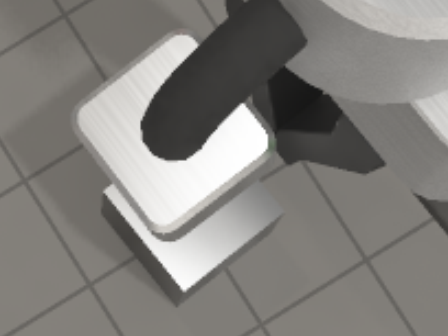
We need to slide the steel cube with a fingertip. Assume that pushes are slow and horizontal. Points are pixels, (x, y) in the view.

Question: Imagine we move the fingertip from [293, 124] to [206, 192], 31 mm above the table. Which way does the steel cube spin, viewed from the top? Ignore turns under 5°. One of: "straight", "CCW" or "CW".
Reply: straight
